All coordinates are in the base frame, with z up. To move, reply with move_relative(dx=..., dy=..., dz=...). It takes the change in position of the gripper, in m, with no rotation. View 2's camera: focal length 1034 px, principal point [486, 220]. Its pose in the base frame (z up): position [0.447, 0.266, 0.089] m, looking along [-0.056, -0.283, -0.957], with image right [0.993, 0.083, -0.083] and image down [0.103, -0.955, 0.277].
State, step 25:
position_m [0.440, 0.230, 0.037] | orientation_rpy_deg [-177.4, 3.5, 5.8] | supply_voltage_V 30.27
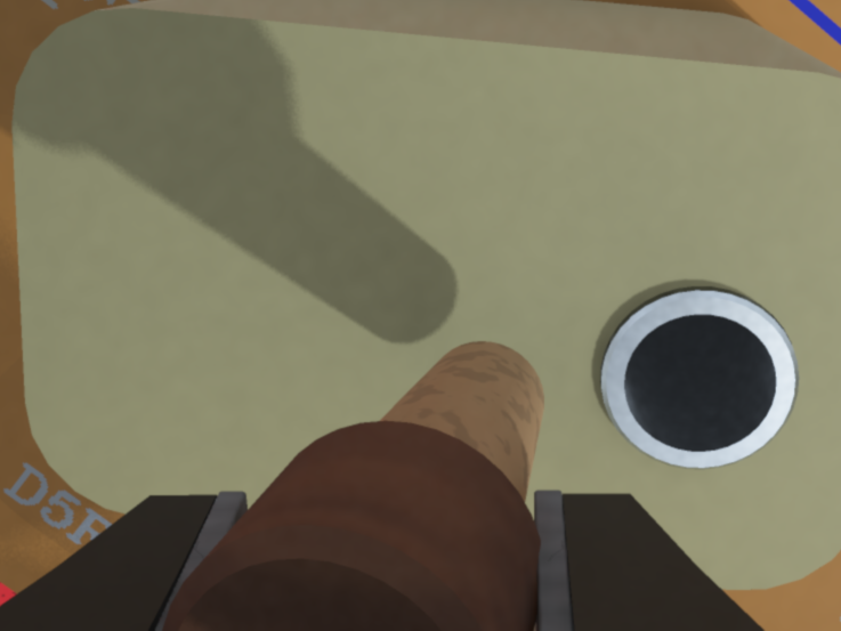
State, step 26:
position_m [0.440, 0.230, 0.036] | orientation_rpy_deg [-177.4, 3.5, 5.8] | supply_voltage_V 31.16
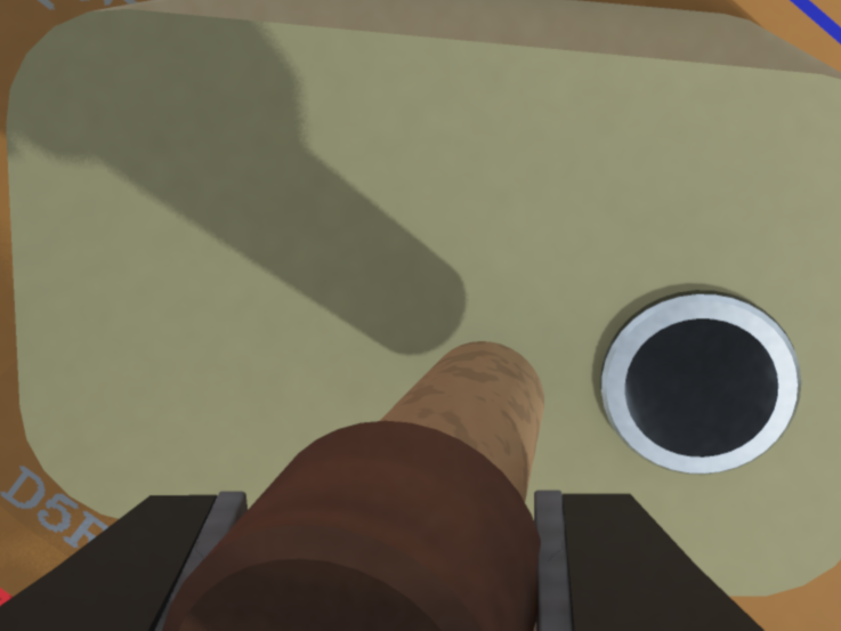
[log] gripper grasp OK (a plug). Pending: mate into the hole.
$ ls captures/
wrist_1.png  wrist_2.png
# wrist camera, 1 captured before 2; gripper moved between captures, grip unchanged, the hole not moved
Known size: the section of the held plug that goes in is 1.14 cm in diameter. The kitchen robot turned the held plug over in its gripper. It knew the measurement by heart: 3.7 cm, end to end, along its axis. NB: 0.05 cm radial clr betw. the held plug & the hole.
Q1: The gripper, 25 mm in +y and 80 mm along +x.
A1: move_relative(dx=0.080, dy=0.025, dz=0.000)
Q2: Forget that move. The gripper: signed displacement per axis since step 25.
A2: [0.000, 0.000, -0.001]
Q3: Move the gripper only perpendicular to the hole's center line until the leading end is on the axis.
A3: move_relative(dx=0.017, dy=0.000, dz=0.000)
